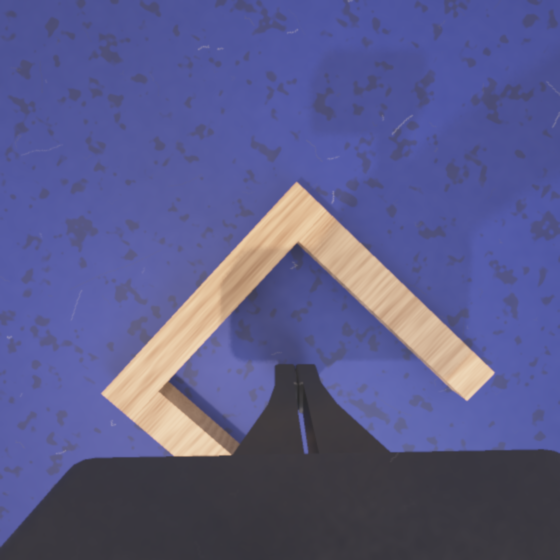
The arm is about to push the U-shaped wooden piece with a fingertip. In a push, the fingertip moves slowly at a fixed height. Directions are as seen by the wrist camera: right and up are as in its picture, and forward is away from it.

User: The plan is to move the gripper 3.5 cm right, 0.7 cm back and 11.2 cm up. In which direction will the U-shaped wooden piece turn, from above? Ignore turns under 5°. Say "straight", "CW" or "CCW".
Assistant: CCW
